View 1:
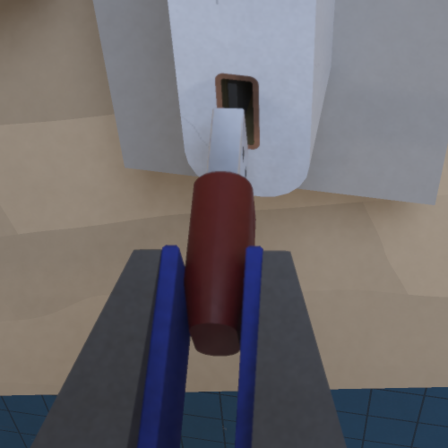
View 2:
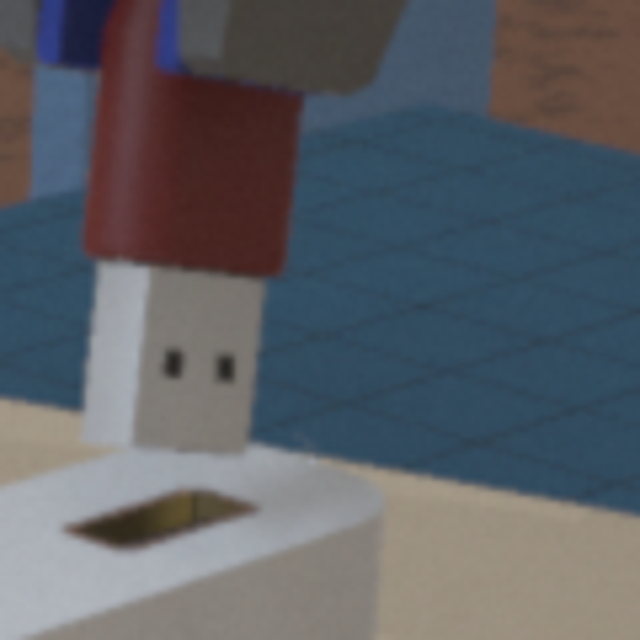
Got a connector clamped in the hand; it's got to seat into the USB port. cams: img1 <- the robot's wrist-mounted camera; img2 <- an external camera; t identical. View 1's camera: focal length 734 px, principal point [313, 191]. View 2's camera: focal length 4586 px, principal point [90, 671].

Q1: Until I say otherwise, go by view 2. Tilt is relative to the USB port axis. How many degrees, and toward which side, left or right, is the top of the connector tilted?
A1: 3 degrees, right
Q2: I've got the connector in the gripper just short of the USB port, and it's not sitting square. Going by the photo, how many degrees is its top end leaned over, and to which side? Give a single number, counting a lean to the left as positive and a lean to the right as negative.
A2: -3°
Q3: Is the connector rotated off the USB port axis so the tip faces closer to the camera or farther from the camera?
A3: Closer
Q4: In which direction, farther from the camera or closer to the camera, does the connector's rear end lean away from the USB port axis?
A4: Farther
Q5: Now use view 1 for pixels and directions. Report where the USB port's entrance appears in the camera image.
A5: [238, 112]
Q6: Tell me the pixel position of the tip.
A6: [231, 132]
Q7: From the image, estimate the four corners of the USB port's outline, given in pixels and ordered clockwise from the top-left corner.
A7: [220, 77], [252, 81], [254, 145], [224, 141]
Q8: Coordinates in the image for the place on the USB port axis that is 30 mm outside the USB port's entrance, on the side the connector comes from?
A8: [187, 256]
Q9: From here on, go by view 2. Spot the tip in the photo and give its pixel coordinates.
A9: [164, 449]
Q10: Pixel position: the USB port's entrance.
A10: [161, 519]
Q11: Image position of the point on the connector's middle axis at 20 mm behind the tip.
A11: [196, 145]
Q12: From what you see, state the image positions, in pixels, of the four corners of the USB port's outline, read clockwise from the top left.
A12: [70, 530], [194, 490], [249, 508], [125, 548]
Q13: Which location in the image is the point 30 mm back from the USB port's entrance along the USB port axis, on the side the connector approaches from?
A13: [181, 74]
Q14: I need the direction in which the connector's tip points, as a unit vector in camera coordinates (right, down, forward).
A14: [-0.10, 0.99, 0.08]
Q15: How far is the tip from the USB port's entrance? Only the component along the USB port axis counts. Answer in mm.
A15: 4.8 mm
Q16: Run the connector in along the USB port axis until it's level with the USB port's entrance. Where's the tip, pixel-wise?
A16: [161, 519]
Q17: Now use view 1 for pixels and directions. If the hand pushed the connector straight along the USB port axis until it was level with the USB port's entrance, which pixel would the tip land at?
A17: [238, 112]
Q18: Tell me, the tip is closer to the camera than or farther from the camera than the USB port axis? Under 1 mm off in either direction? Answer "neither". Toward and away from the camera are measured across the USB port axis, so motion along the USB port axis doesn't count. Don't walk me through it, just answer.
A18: neither
